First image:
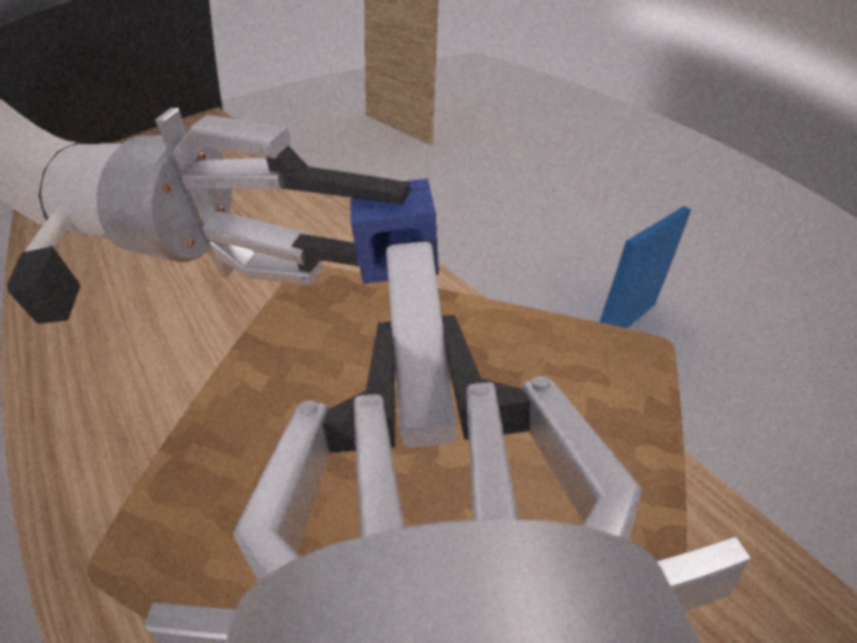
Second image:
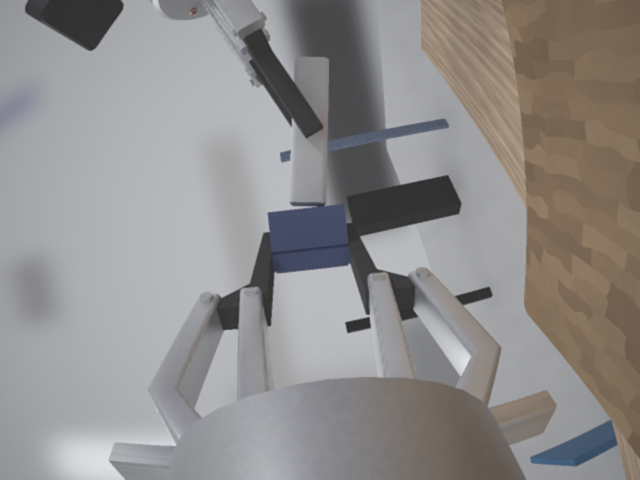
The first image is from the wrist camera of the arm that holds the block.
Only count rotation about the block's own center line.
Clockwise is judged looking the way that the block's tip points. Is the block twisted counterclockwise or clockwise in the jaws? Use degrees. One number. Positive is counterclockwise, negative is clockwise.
0.0
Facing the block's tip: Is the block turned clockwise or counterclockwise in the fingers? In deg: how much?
0.0 degrees
